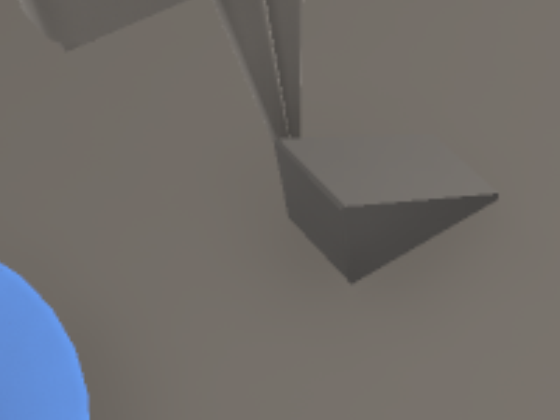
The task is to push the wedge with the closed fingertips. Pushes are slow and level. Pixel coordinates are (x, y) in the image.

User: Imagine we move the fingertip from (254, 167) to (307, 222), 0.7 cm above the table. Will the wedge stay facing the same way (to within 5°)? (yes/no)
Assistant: no
